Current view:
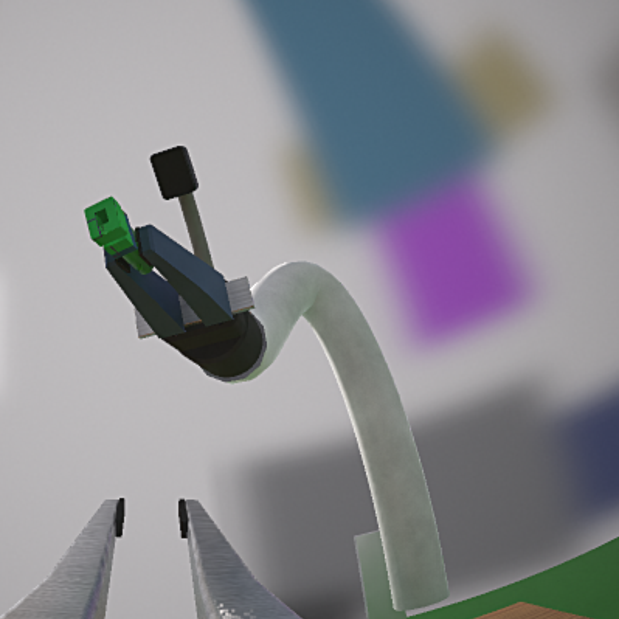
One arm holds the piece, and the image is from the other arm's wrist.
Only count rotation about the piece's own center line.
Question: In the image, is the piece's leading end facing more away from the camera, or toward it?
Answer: toward

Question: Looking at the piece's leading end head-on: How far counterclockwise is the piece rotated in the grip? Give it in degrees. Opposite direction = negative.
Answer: +7.6

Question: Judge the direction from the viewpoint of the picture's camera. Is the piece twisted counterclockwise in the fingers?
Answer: yes

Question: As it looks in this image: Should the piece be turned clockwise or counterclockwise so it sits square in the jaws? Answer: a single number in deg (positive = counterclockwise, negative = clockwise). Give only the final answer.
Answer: -7.6
